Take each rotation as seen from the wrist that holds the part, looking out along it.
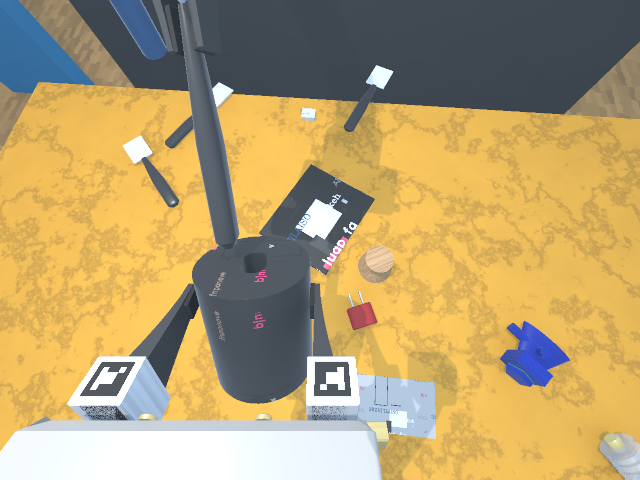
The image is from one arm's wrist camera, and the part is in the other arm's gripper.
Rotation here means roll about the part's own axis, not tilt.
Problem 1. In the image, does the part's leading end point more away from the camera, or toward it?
Away

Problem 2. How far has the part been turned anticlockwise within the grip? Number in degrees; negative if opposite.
22.2
